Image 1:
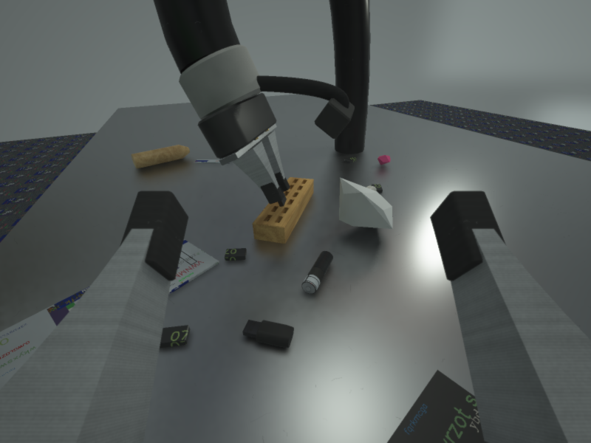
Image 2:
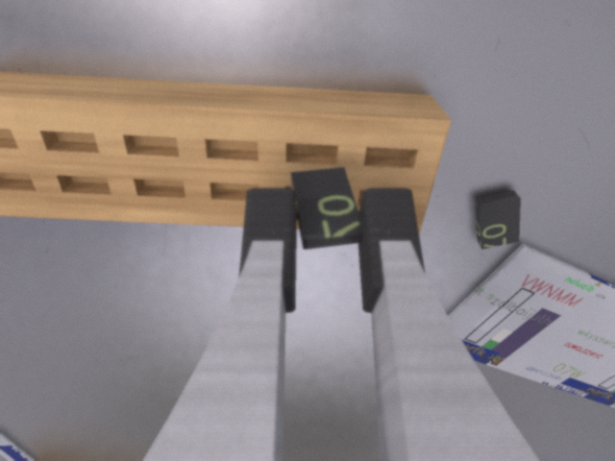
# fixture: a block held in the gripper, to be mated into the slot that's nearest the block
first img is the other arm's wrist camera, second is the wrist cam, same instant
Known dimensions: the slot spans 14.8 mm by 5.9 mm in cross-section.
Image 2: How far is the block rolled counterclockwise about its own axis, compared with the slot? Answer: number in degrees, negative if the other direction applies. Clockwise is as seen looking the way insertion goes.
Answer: 3

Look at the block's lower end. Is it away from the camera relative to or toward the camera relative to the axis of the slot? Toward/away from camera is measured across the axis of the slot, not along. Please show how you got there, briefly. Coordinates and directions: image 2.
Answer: Image 2: tip at (316, 174), slot at (311, 154)
Image 1: tip at (283, 203), slot at (285, 210)
Let g be the gap along the axis, d the offset away from image 2's camera, and s the offset to the right in image 2
s ≈ 1.3 mm
In image 2 it looks 5.4 mm out along the axis: 0.43 g + 0.9 d - 0.01 s = 5.4
In image 1 it looks 8.5 mm out along the axis: 0.87 g + 0.13 d - 0.47 s = 8.5
Solving: g = 10.3 mm, d = 1.1 mm
Answer: away

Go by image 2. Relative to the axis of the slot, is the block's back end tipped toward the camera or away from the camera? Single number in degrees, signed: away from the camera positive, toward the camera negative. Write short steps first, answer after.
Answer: If it were straight, the block would be seen about 28° from end-on
It's seen about 45° from end-on
Its back end leans 45 - 28 = 17° away from the camera, so its tip points toward the camera
Answer: 17

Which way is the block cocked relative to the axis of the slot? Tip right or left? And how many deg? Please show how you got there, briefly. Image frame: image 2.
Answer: Tip at (316, 174)
20 mm back along its center line: (331, 233)
If it were straight, that would be at (317, 217)
The difference has a component of 13.9 px right
At about 4.36 px/mm, that's 13.9 / 4.36 = 3.2 mm
Its back end leans asin(3.2 / 20) = 9° that way, so its tip points left
Answer: 9 degrees left

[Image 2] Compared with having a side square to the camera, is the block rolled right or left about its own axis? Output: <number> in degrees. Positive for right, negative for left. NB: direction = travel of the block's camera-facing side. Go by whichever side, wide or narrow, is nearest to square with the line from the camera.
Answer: 13
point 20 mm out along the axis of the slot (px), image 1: (284, 195)
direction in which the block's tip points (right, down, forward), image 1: [0.32, 0.75, 0.57]
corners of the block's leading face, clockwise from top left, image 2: (293, 171), (340, 167), (339, 177), (293, 182)
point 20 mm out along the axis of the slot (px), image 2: (312, 189)
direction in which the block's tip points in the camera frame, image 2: [-0.16, -0.78, 0.60]
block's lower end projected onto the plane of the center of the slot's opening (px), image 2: (316, 157)
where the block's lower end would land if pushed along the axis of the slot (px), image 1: (283, 210)
